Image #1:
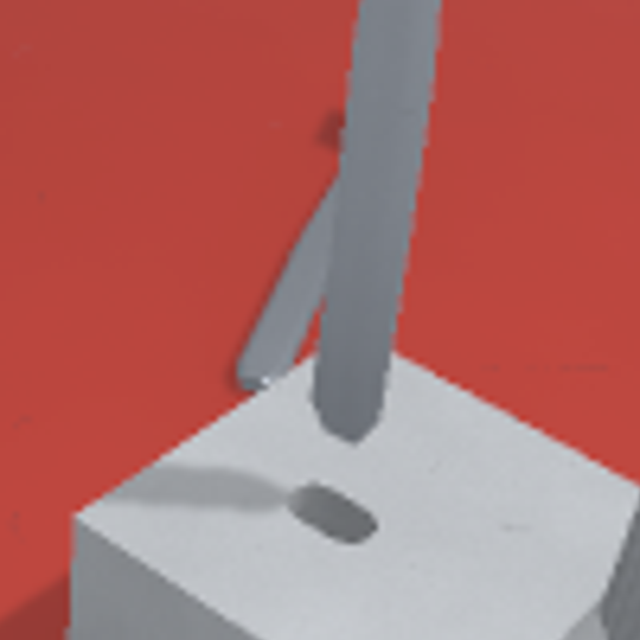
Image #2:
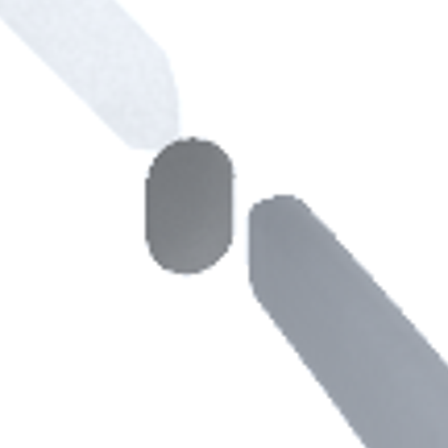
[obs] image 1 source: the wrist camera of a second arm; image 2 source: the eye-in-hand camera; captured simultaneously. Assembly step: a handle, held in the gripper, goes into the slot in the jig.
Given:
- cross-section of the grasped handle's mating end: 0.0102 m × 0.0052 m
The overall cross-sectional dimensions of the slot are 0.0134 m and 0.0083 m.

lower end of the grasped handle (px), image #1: (342, 431)
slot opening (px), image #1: (331, 513)
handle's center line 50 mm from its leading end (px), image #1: (389, 88)
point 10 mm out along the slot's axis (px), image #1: (342, 455)
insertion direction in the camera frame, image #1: [-0.03, 0.77, 0.63]
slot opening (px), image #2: (190, 207)
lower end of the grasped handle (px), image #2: (264, 232)
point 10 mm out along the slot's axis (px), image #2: (228, 252)
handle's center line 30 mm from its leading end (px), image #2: (401, 401)
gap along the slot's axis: 11.3 mm
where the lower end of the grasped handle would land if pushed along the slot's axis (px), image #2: (219, 182)
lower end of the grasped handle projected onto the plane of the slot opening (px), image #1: (330, 496)
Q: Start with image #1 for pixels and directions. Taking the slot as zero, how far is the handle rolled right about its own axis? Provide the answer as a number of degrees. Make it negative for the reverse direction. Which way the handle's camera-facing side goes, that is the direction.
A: -1
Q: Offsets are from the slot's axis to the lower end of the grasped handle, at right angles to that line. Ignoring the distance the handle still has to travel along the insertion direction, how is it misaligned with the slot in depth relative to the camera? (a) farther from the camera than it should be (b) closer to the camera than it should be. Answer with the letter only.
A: a
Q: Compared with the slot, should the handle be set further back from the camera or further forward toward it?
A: Further forward
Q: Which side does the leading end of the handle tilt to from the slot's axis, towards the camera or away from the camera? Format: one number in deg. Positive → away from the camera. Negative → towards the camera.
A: 1
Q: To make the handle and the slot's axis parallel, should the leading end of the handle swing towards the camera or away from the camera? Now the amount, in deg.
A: towards, 1 deg
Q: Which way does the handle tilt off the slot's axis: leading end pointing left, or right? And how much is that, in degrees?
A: right, 1 deg
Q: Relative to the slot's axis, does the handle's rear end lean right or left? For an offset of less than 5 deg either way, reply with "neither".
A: neither
